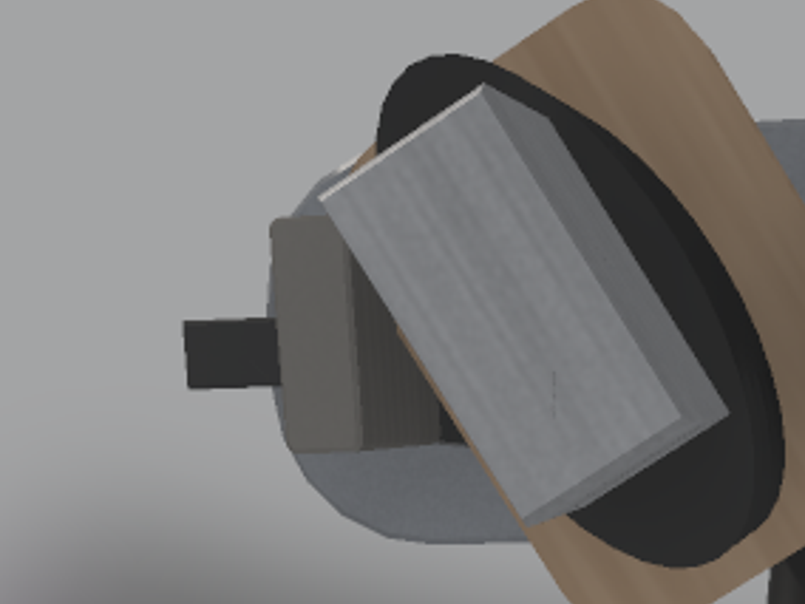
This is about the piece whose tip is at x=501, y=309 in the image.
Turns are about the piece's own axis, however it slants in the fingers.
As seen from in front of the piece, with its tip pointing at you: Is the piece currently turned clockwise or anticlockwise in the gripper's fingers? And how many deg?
Anticlockwise, 29.7°
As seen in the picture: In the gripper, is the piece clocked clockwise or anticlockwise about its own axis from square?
Anticlockwise
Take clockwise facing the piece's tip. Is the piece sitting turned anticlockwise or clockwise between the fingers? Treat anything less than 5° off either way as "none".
Anticlockwise
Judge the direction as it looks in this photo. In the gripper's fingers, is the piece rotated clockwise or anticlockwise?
Anticlockwise
